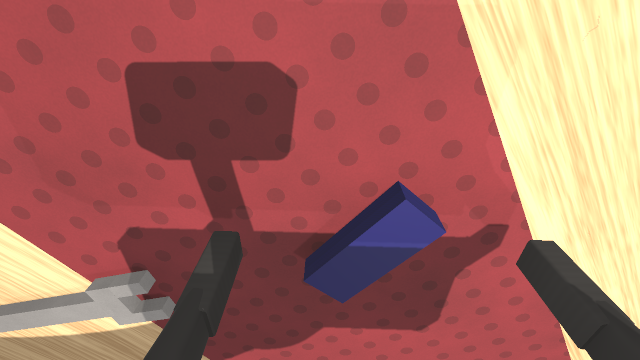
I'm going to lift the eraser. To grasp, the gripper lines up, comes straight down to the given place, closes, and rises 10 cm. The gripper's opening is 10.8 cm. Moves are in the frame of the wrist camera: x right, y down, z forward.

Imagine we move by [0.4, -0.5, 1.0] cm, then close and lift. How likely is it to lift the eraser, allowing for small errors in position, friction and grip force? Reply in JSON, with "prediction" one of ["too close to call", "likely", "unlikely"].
{"prediction": "likely"}

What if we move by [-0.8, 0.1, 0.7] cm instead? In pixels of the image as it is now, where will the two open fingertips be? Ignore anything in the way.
[227, 241] and [488, 249]
